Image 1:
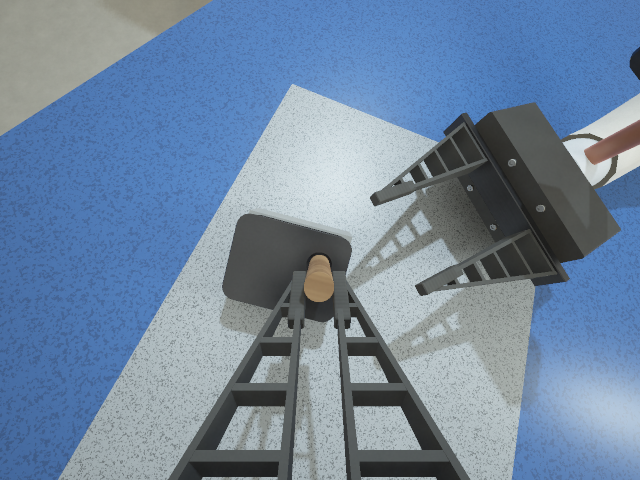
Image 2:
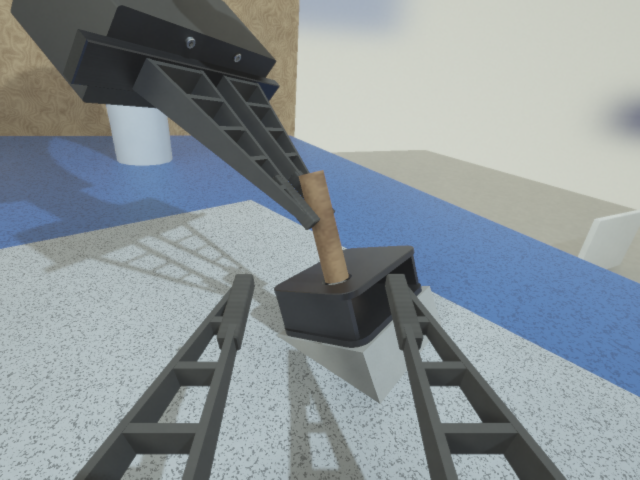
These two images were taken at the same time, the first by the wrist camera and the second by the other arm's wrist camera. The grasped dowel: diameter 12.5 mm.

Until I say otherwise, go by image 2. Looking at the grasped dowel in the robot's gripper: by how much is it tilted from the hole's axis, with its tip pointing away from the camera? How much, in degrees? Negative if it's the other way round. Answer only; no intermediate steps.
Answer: 0
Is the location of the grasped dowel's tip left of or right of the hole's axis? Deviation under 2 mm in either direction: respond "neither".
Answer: neither
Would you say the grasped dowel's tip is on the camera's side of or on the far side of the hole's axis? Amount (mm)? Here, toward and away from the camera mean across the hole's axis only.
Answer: 0 mm
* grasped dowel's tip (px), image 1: (319, 264)
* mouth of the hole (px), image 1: (319, 265)
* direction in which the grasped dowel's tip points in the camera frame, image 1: [0.00, -0.09, 1.00]
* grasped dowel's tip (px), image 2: (336, 278)
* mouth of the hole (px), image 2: (336, 278)
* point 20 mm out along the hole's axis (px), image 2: (327, 242)
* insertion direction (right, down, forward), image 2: [0.23, 0.95, 0.18]
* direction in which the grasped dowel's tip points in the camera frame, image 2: [0.24, 0.95, 0.18]
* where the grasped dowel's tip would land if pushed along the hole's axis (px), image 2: (336, 279)
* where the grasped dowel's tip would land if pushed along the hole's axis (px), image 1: (319, 264)
